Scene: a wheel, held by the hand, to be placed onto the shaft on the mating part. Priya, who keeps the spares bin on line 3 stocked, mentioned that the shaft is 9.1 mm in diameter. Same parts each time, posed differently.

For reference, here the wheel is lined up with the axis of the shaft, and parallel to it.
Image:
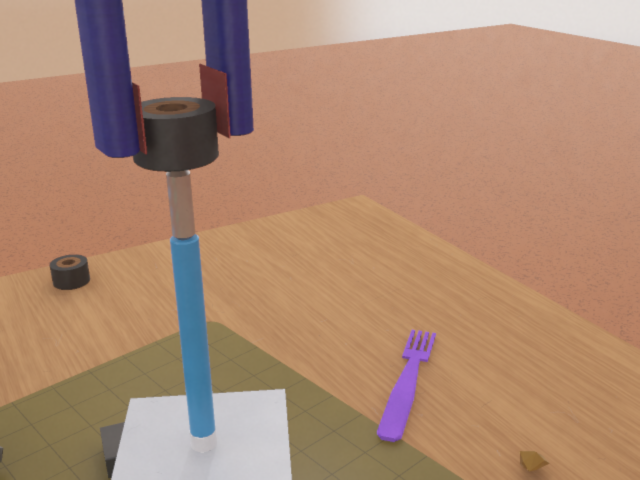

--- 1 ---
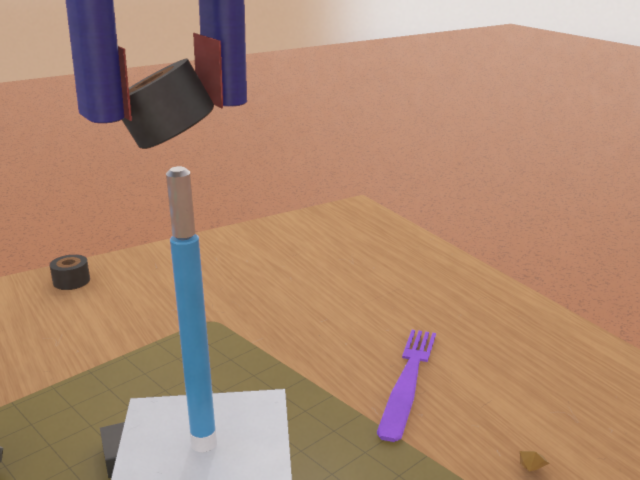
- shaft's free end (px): (177, 169)
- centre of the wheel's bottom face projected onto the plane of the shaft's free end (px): (181, 169)

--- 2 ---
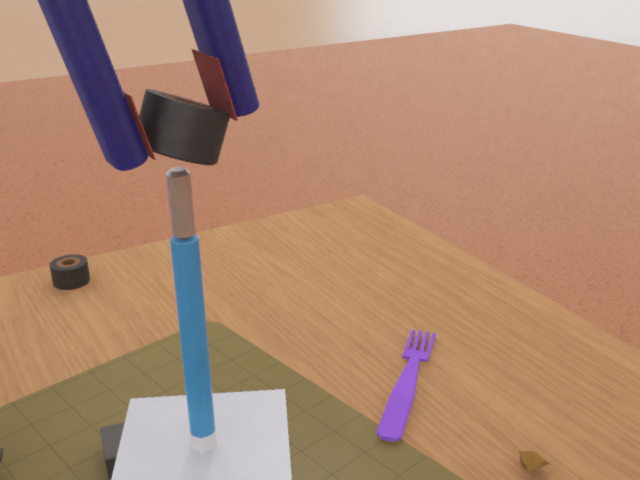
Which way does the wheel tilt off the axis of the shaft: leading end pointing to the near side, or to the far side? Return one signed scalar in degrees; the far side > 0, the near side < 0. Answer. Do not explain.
-9
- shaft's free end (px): (177, 169)
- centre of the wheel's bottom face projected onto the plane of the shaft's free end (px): (177, 171)
